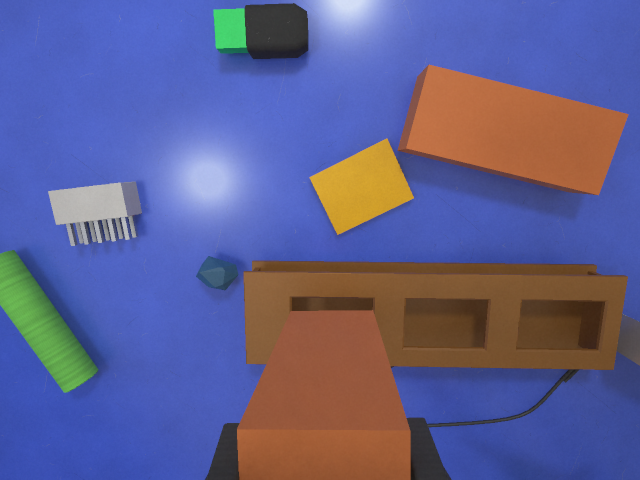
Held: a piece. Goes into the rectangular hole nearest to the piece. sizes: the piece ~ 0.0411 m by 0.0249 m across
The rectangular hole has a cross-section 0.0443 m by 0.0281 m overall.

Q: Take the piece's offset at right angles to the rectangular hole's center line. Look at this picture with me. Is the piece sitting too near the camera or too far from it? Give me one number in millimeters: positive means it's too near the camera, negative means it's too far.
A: +1 mm
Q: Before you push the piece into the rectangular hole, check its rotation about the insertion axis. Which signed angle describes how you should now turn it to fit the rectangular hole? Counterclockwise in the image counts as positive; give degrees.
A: -2°
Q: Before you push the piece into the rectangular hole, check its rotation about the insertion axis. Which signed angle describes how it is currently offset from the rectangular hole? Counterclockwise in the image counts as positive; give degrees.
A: +2°
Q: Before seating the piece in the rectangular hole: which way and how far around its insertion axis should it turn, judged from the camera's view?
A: clockwise 2°
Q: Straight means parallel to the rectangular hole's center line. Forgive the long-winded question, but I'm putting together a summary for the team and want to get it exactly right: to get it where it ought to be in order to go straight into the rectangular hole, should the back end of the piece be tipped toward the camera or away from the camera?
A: Away
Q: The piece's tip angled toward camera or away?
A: away
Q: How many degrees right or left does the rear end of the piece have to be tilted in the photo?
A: 2° right.
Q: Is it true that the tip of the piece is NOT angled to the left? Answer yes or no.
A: yes
